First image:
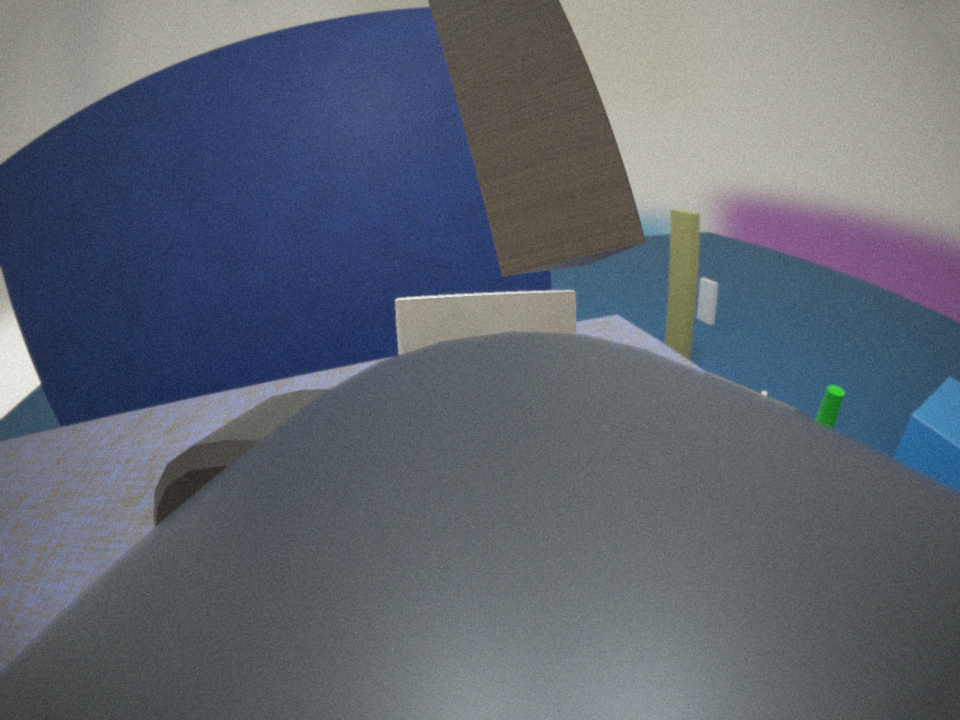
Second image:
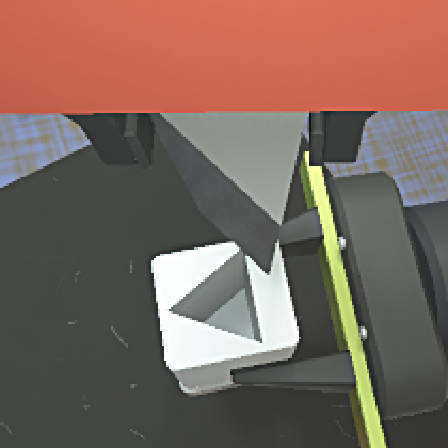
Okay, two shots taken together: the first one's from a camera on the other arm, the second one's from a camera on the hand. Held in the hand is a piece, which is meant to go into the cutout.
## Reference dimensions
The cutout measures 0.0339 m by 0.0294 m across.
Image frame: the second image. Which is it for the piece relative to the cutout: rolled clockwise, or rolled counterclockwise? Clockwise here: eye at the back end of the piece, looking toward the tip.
clockwise
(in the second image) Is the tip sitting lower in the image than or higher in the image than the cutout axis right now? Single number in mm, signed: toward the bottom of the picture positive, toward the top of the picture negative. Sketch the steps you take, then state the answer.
Tip at x=253, y=224, cutout at x=224, y=299
Gap along the axis ≈ 6.7 mm
Pushed straight in, it lands at x=253, y=230
Its miss has a component of 69.8 px toward the top of the picture
Scale that way ≈ 2.84 px/mm
Offset = 69.8 / 2.84 = 24.6 mm
Answer: -24.6
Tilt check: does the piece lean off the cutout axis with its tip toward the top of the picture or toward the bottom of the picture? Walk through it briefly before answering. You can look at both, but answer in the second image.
Tip at x=253, y=224
50 mm back along its center line: x=251, y=199
If it were straight, that would be at x=254, y=167
The difference has a component of 31.4 px toward the bottom of the picture
At about 3.41 px/mm, that's 31.4 / 3.41 = 9.2 mm
Its back end leans asin(9.2 / 50) = 11° that way, so its tip points toward the top of the picture
Answer: up
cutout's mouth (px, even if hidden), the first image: x=481, y=294
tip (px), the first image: x=578, y=261
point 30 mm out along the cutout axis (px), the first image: x=475, y=183
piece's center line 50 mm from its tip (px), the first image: x=524, y=78
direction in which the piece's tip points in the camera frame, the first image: [0.23, 0.97, 0.09]
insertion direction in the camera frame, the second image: [-0.04, 0.38, 0.92]
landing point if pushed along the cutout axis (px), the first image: x=579, y=290
